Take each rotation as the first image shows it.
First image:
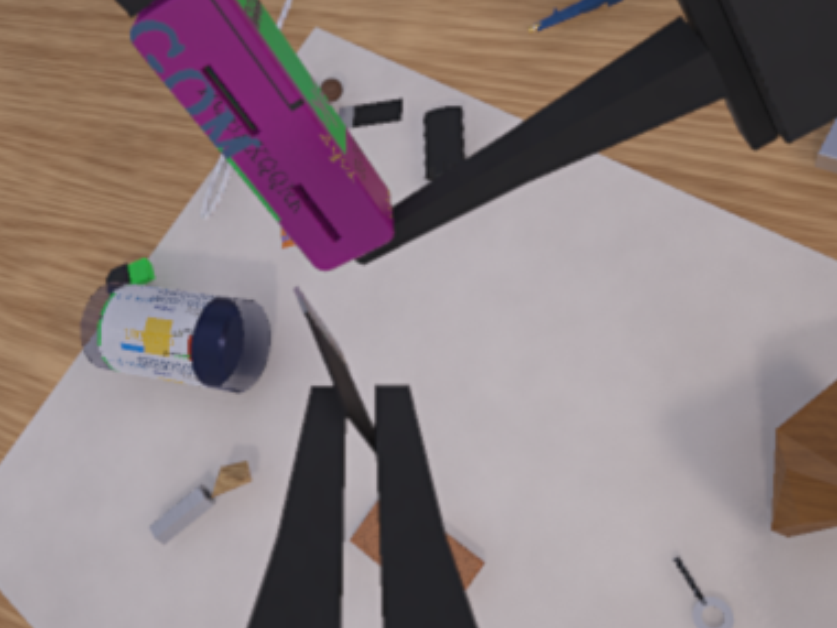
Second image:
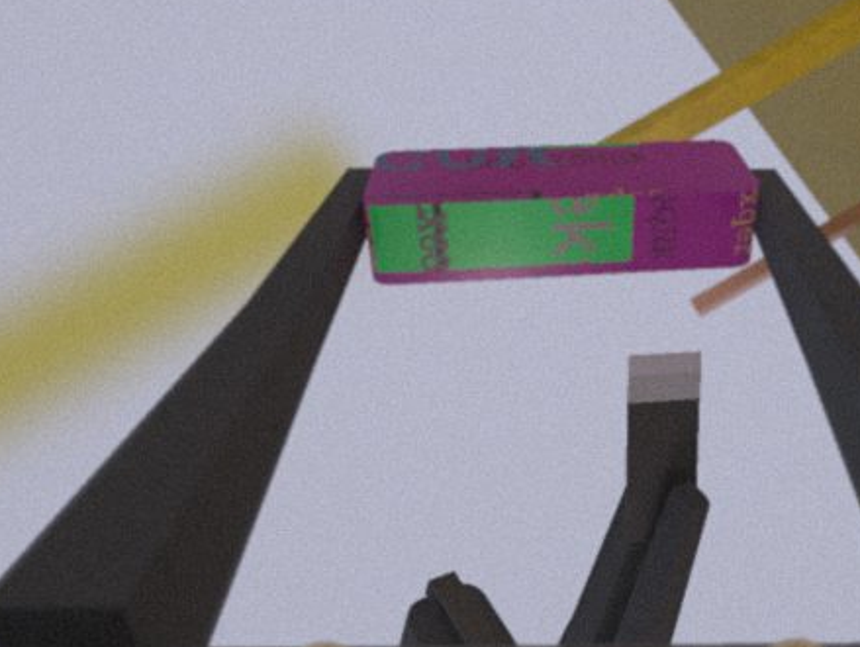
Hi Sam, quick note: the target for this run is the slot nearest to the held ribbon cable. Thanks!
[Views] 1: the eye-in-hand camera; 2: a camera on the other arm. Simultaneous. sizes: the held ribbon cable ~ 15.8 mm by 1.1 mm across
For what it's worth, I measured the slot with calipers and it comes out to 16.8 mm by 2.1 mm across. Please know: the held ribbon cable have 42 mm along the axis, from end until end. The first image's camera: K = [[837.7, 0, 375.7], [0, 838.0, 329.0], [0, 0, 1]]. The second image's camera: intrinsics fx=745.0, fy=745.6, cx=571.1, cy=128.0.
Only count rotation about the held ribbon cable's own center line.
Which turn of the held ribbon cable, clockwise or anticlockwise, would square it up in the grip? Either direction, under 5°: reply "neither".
clockwise
